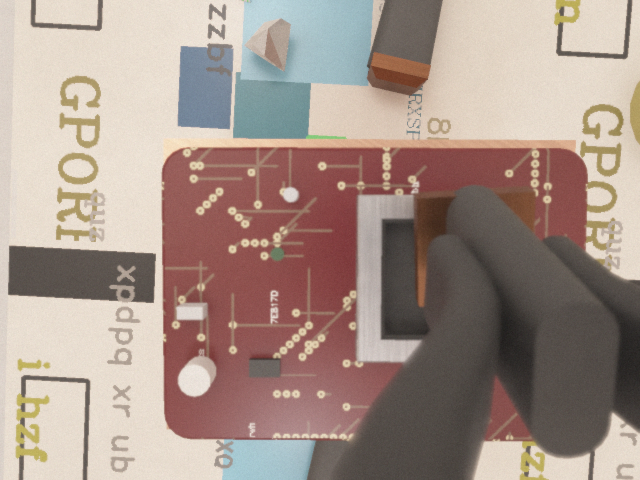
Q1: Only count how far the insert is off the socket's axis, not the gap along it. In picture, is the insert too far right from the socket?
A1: Yes

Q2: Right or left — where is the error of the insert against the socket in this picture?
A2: Right

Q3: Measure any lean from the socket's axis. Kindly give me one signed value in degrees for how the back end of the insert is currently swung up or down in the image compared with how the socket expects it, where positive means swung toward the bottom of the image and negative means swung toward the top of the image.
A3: +14°

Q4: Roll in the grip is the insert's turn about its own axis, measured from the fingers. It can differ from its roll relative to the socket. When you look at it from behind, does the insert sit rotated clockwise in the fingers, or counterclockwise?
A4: counterclockwise

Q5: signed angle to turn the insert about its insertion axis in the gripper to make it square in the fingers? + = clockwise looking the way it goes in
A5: +4°

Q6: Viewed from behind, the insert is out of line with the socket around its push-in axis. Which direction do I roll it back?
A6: Clockwise

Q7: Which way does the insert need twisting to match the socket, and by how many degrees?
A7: Clockwise, 4°

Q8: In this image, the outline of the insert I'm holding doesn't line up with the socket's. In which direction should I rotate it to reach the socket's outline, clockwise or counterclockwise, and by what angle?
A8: Clockwise, 4°.

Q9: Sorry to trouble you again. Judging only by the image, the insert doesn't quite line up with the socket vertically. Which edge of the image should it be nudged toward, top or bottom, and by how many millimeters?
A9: Bottom, 9.9 mm

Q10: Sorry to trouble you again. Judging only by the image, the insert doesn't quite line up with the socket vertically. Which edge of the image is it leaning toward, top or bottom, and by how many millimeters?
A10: Top, 9.9 mm
